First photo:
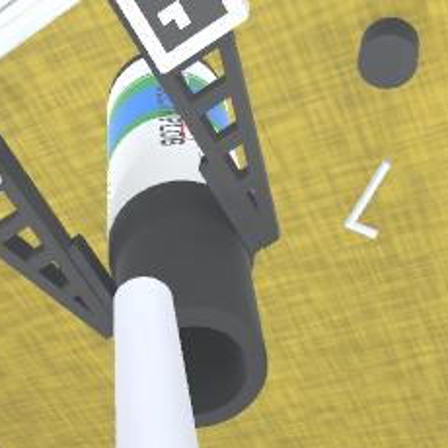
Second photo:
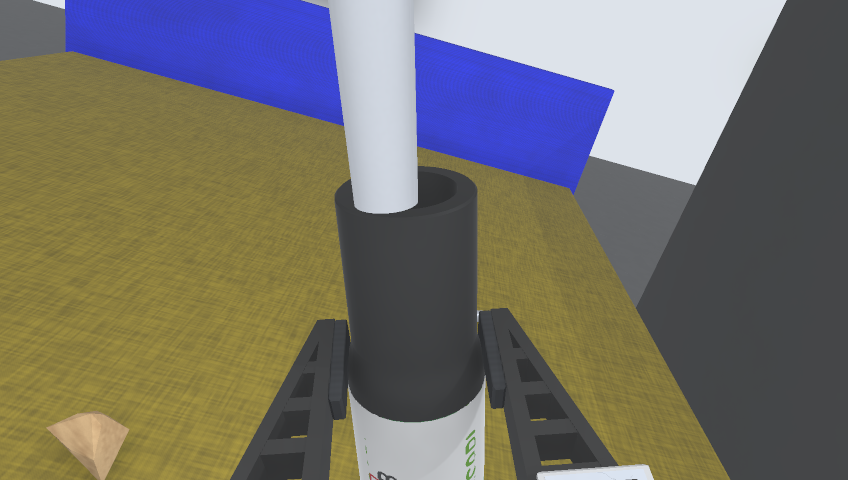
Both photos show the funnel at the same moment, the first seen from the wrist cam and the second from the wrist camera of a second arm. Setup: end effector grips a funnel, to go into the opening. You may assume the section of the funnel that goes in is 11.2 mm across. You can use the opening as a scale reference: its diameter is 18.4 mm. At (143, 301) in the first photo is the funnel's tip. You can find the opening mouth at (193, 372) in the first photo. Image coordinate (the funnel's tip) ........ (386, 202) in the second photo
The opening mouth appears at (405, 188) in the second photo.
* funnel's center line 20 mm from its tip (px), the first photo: (151, 385)
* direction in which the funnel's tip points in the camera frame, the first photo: [-0.08, -0.69, 0.72]
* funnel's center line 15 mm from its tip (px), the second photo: (378, 92)
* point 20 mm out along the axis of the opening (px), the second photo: (399, 72)
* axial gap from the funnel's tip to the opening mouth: 5.7 mm
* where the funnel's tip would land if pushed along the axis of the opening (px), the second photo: (389, 238)
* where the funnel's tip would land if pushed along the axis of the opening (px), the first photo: (142, 281)

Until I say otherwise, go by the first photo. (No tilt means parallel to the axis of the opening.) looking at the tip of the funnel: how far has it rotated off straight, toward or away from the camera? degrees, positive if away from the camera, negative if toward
-2°

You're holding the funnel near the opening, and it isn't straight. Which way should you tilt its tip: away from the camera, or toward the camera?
away

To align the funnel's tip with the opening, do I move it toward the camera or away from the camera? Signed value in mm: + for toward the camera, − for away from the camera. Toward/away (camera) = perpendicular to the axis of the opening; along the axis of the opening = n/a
-18.1

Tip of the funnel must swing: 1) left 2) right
2

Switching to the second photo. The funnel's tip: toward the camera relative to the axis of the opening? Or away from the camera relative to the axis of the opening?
toward

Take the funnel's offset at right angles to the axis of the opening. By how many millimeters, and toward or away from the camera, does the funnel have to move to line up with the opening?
19.2 mm away from the camera.
